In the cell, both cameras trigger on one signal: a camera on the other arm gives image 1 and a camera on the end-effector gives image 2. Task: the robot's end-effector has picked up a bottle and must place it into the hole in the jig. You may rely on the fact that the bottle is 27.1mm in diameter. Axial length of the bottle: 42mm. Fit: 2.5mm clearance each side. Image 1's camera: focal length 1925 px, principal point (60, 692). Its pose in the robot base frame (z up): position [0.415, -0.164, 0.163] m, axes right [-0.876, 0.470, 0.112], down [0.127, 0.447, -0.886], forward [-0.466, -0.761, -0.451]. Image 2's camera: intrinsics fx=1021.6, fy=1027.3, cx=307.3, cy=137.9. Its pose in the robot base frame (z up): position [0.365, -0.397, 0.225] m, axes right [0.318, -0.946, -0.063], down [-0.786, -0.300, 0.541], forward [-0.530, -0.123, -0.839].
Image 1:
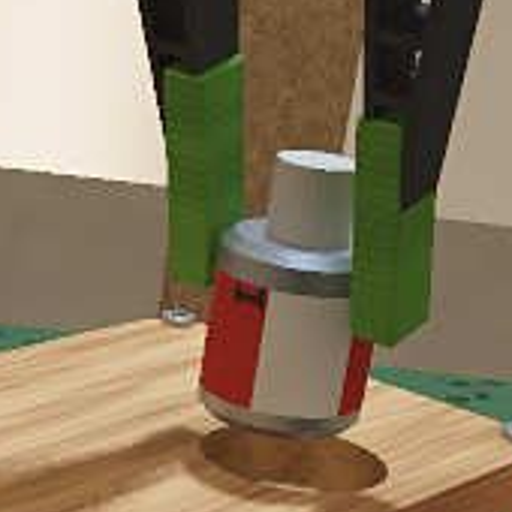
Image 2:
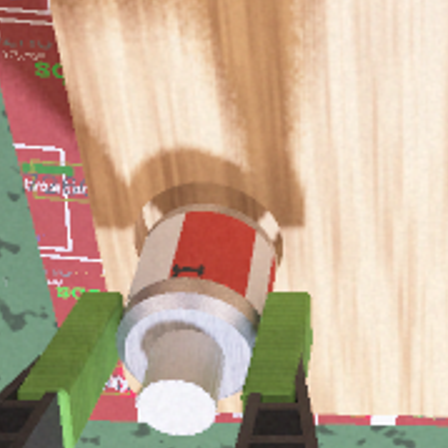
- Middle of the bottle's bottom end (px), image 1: (276, 415)
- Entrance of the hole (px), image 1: (293, 457)
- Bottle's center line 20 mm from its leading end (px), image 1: (296, 297)
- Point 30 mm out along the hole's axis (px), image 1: (324, 282)
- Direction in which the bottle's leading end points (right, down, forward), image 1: [-0.11, 0.89, 0.45]
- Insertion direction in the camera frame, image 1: [-0.11, 0.89, 0.45]
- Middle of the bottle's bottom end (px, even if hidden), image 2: (211, 251)
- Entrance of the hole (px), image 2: (208, 244)
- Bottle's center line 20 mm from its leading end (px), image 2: (196, 319)
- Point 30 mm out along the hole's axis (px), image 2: (185, 344)
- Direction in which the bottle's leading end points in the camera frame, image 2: [0.06, -0.54, 0.84]
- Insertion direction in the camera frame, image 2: [0.06, -0.54, 0.84]
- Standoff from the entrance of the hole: 7.5 mm
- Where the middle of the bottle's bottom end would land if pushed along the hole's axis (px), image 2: (216, 229)
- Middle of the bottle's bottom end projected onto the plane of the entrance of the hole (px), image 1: (269, 458)
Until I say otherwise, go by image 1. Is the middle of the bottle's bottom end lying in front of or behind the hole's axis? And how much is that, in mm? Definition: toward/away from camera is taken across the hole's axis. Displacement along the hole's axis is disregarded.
2.3 mm in front
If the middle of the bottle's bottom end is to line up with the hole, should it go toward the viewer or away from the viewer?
Away
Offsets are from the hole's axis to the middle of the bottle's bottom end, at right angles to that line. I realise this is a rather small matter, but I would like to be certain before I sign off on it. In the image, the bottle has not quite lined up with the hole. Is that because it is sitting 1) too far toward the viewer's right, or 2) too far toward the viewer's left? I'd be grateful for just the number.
2
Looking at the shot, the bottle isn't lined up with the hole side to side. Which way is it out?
Left
